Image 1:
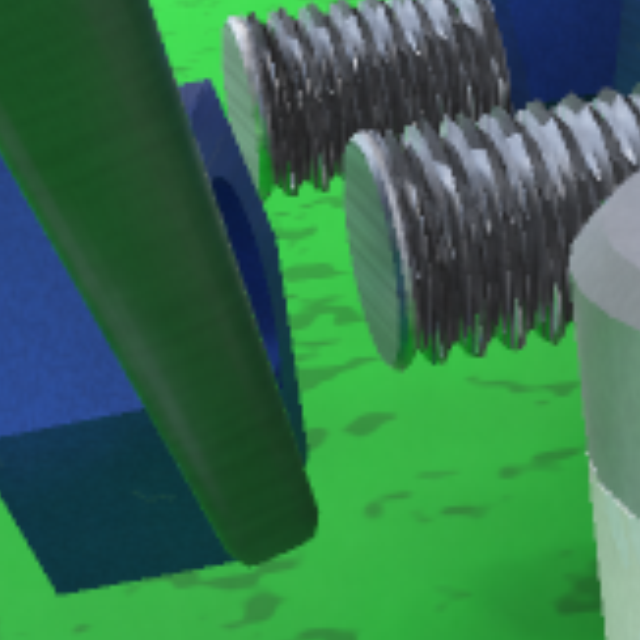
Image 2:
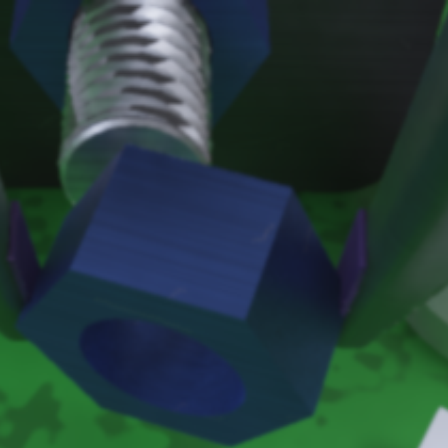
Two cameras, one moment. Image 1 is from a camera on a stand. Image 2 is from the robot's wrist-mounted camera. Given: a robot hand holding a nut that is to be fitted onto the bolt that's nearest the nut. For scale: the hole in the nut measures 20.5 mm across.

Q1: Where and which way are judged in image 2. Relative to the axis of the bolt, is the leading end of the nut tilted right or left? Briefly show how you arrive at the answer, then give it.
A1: Leading end at (206, 254)
10 mm back along its center line: (180, 321)
If it were straight, that would be at (207, 319)
The difference has a component of 26.4 px left
At about 8.41 px/mm, that's 26.4 / 8.41 = 3.1 mm
Its back end leans asin(3.1 / 10) = 18° that way, so its leading end points right
Answer: Right

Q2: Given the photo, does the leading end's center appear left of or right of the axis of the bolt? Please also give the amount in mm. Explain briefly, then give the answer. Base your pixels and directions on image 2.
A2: Leading end at (206, 254), bolt at (135, 183)
Gap along the axis ≈ 11.7 mm
Pushed straight on, it lands at (205, 184)
Its miss has a component of 70.0 px right
Scale that way ≈ 7.75 px/mm
Offset = 70.0 / 7.75 = 9.0 mm
Answer: 9.0 mm right

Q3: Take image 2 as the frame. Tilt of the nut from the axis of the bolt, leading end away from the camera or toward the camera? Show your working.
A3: If it were straight, the nut would be seen about 48° from end-on
It's seen about 56° from end-on
Its back end leans 56 - 48 = 8° away from the camera, so its leading end points toward the camera
Answer: Toward
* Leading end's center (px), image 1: (245, 309)
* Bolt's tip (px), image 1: (370, 253)
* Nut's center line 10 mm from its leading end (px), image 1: (117, 335)
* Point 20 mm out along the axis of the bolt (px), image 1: (120, 296)
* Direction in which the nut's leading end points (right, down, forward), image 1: [0.97, -0.20, -0.11]
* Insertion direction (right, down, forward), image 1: [0.96, -0.16, 0.23]
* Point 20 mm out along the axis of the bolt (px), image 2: (131, 306)
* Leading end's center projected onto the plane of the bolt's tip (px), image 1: (396, 282)

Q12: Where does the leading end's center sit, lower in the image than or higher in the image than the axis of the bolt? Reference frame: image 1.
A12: Lower

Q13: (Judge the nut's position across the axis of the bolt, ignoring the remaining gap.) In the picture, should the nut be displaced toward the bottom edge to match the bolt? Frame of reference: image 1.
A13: No
